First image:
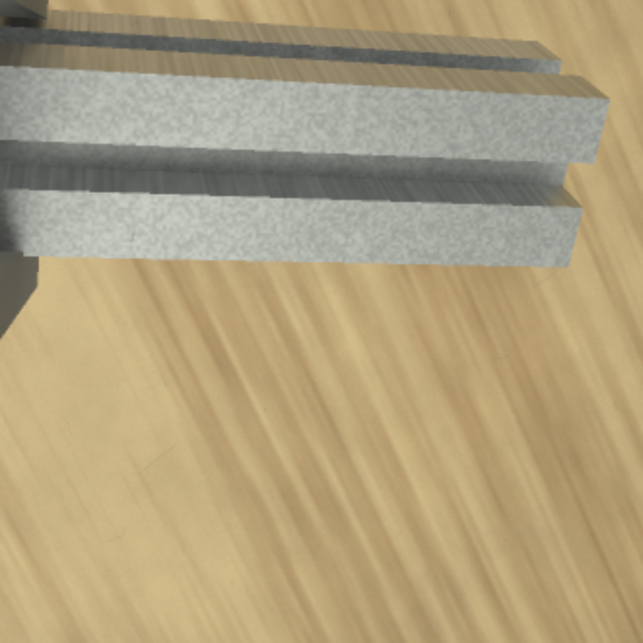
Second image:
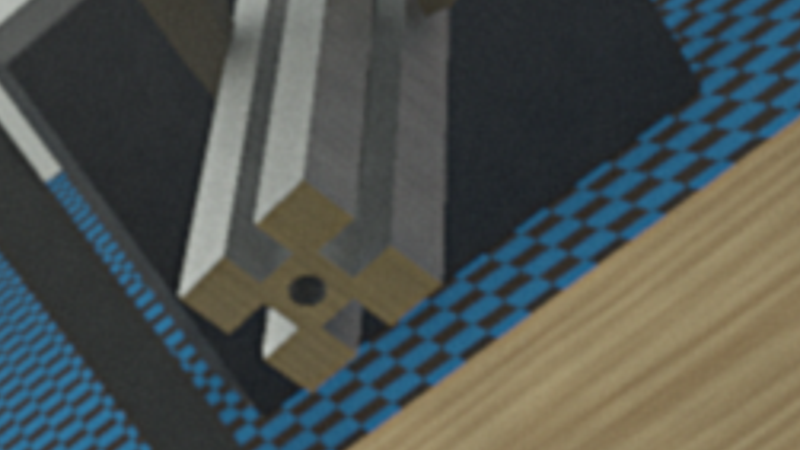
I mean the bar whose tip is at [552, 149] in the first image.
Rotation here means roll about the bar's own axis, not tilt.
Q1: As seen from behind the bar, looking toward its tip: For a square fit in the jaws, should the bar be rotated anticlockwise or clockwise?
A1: Anticlockwise
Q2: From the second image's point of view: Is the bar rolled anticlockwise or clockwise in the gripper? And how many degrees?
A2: Anticlockwise, 22.2°
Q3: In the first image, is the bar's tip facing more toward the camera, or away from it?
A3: Away
